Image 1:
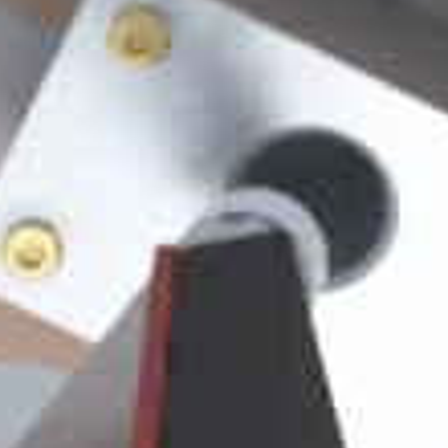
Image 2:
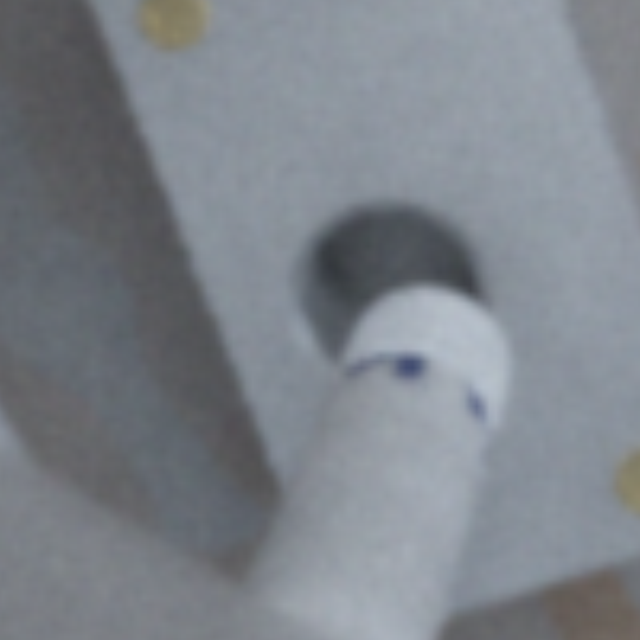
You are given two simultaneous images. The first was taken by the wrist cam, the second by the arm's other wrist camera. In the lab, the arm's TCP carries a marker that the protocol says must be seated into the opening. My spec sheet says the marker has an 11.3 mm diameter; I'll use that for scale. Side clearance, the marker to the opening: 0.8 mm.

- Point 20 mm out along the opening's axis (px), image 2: (366, 373)
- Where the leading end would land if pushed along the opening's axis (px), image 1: (262, 220)
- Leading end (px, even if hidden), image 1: (255, 258)
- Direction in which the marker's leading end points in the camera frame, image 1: [0.05, -0.03, 1.00]

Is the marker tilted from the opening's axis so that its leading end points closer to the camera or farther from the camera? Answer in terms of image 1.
Farther

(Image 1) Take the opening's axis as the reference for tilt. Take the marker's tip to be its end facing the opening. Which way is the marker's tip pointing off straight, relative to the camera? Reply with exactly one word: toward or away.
away
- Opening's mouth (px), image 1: (310, 210)
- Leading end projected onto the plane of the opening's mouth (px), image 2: (437, 329)
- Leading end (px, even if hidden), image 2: (430, 359)
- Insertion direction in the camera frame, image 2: [0.12, -0.29, 0.95]
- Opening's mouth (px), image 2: (388, 300)

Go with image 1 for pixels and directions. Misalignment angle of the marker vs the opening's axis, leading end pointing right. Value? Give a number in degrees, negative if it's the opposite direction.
+4
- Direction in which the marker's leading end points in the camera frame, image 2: [0.20, -0.44, 0.88]

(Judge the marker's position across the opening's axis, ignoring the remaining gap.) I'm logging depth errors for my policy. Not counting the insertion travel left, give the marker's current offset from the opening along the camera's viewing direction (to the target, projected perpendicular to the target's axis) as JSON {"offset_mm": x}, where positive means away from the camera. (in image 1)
{"offset_mm": 1.4}
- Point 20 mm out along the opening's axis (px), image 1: (300, 307)
